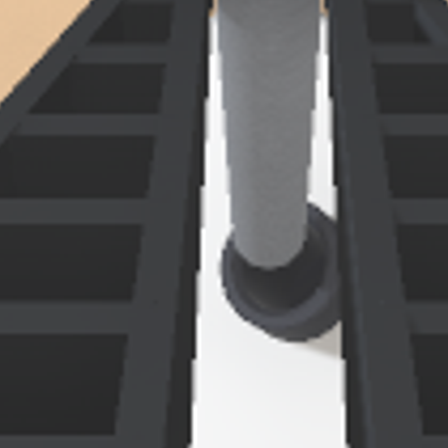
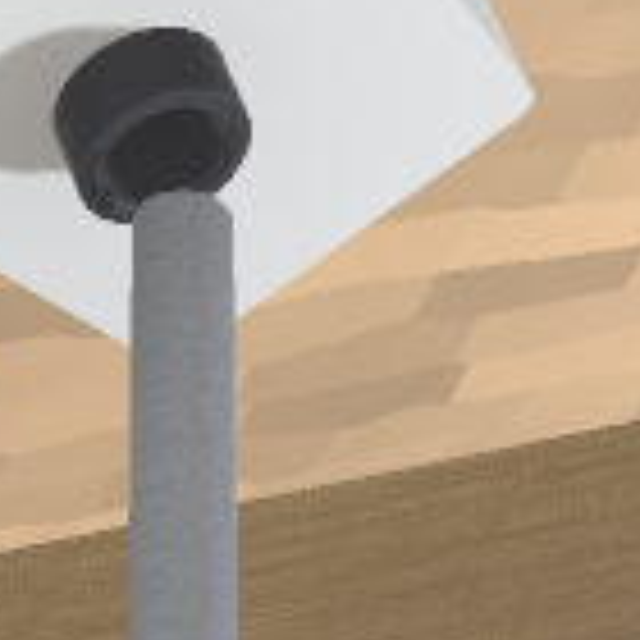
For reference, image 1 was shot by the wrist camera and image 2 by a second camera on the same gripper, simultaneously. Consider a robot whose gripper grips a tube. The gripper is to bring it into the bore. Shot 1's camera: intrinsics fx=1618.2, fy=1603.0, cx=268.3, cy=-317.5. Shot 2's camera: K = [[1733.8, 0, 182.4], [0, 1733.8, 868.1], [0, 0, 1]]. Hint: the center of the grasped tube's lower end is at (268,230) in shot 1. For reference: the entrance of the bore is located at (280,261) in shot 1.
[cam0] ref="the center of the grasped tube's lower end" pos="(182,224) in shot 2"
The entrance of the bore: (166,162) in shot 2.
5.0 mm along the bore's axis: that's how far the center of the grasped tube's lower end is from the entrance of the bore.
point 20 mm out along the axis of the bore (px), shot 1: (227,224)
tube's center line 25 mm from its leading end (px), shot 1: (268,177)
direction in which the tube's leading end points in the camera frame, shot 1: [0.00, 0.54, 0.84]
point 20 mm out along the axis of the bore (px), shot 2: (238,333)
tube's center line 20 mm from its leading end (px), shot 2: (182,405)
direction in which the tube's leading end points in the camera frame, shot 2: [0.00, -0.96, 0.30]
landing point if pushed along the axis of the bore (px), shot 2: (165,183)
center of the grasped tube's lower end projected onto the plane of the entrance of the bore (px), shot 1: (281,239)
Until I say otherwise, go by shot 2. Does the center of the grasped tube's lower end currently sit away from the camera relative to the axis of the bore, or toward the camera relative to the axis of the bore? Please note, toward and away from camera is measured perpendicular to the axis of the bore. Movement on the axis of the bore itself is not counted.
away
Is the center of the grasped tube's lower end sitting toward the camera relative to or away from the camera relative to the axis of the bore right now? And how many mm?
3 mm away
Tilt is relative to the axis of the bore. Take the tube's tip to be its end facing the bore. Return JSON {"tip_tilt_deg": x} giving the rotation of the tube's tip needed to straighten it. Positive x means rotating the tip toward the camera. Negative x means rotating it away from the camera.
{"tip_tilt_deg": 6}
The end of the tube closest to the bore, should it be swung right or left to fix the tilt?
It should be swung left.
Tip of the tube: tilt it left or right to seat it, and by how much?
Left by 19°
